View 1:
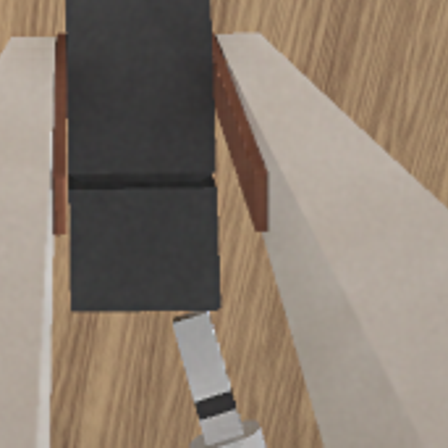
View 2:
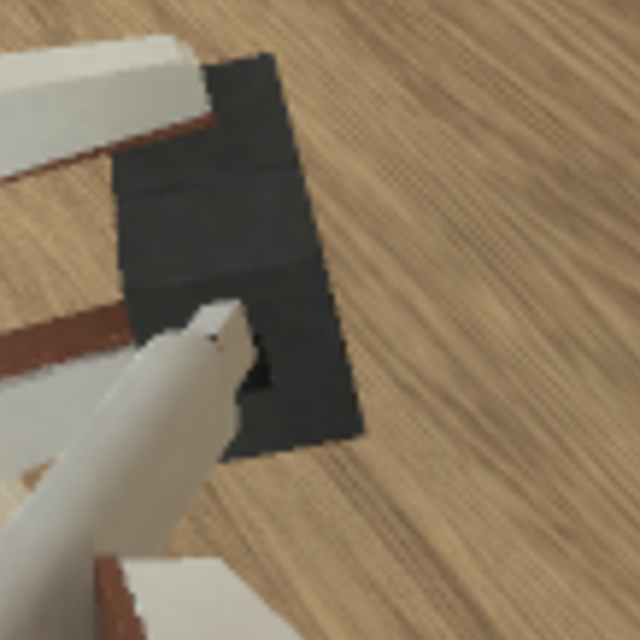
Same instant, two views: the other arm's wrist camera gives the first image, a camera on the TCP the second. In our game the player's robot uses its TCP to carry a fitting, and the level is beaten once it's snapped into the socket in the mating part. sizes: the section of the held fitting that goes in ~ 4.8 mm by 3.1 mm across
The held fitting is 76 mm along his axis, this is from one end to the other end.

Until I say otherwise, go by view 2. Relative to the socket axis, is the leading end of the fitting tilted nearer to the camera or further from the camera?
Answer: Further

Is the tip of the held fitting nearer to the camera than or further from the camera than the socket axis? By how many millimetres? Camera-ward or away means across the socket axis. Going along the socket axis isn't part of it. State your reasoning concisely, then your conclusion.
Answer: View 2: leading end at (230, 330), socket at (245, 365)
View 1: leading end at (190, 315), socket at (141, 280)
Let g be the gap along the axis, d the offset away from view 2's camera, and s the offset to the right in view 2
s ≈ -0.7 mm
In view 2 it looks -2.9 mm out along the axis: 0.55 g + 0.83 d = -2.9
In view 1 it looks 3.8 mm out along the axis: 0.91 g + 0.06 d - 0.4 s = 3.8
Solving: g = 4.3 mm, d = -6.3 mm
So: Nearer, 6.3 mm

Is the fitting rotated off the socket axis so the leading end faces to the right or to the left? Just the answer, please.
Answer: Right
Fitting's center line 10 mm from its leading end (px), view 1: (216, 405)
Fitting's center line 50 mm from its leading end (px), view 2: (38, 608)
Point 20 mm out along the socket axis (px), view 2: (270, 517)
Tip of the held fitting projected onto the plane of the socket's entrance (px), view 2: (226, 302)
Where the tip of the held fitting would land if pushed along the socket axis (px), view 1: (189, 280)
